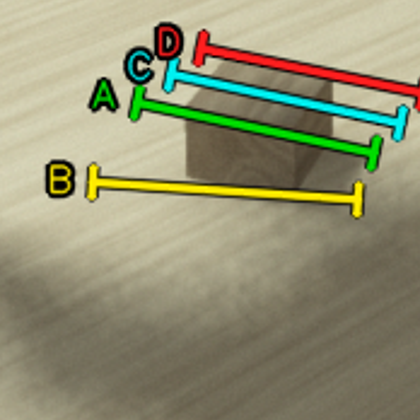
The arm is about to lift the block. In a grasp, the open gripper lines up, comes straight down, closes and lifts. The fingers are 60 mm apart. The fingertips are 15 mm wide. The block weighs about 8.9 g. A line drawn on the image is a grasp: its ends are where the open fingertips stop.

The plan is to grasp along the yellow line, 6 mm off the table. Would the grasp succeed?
No.
